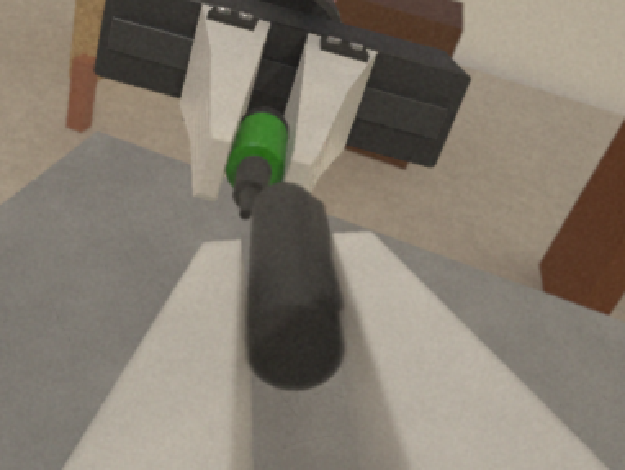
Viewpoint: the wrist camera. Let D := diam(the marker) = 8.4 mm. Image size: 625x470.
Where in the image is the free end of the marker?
(245, 214)
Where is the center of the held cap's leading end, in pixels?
(284, 212)
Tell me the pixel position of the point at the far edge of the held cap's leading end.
(279, 241)
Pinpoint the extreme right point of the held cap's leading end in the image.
(316, 216)
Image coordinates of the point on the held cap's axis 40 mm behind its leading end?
(291, 312)
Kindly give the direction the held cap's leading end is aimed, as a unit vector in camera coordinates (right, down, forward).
[0.07, -0.32, 0.95]
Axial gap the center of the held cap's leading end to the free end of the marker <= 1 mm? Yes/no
yes
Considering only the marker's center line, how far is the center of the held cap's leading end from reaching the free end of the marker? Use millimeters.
0.7 mm
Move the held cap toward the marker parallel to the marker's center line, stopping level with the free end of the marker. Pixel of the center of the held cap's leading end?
(284, 210)
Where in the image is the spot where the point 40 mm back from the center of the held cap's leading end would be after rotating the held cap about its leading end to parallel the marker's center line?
(274, 325)
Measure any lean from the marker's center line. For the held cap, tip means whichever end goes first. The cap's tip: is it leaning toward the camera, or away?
away
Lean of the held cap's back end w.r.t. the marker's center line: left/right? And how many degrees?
right, 3°
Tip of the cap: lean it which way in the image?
Right
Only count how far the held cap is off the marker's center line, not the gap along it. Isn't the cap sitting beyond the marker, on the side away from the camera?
No
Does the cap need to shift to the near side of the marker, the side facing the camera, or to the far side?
far
